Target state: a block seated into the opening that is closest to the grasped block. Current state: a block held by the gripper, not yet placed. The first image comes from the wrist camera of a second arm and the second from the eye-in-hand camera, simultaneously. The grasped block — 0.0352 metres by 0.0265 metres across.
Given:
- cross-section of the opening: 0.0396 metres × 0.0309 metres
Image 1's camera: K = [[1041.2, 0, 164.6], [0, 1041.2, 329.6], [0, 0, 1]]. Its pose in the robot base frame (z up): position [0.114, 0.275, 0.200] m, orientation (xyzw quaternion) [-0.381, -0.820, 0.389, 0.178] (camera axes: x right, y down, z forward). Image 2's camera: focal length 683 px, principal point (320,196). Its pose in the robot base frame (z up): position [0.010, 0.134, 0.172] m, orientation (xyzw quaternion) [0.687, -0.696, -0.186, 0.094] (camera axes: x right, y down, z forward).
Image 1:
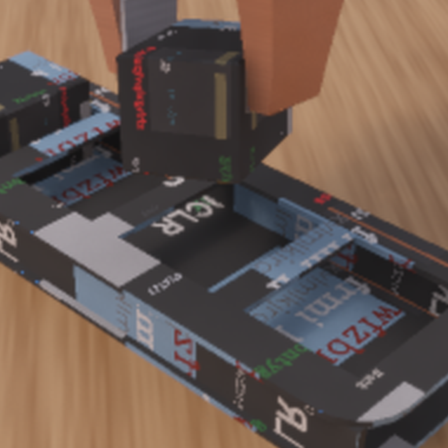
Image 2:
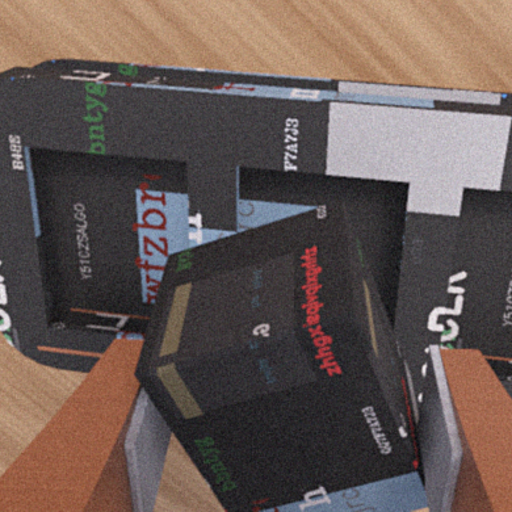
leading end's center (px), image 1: (210,152)
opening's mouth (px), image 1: (221,229)
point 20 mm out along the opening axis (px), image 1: (224,155)
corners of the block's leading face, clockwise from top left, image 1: (126,171), (187,125), (289,134), (238,184)
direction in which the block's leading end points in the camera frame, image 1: [0.04, 0.88, 0.47]
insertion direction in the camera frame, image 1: [0.01, 0.77, 0.63]
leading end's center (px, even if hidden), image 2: (296,315)
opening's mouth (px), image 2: (317,271)
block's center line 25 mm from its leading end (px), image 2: (296,447)
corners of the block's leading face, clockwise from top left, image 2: (173,254), (339,202), (405,370), (261,410)
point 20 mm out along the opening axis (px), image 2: (301,332)
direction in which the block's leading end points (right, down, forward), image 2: [-0.03, -0.50, 0.87]
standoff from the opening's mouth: 0.0230 m
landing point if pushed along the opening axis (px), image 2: (316,248)
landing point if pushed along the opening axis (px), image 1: (208,238)

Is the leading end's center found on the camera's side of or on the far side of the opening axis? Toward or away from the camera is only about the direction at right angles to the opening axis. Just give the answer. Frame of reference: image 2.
camera's side

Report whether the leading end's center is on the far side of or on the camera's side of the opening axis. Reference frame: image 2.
camera's side

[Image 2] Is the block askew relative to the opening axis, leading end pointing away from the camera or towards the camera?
towards

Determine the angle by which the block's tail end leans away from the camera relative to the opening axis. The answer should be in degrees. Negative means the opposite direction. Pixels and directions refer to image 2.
4.6

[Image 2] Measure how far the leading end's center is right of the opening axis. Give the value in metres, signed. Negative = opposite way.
-0.0013

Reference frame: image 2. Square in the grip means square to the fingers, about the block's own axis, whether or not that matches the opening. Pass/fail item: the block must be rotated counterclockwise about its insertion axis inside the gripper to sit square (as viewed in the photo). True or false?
False

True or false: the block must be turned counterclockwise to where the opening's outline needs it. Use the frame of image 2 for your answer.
False

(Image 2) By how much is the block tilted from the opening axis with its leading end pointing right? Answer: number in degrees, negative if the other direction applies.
-10.2

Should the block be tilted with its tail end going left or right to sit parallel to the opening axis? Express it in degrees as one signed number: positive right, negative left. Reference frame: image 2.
-10.2

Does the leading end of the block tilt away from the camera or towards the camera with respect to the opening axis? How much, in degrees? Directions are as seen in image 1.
towards, 10.9°

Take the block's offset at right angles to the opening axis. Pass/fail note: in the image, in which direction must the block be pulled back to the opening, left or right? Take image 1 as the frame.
Right
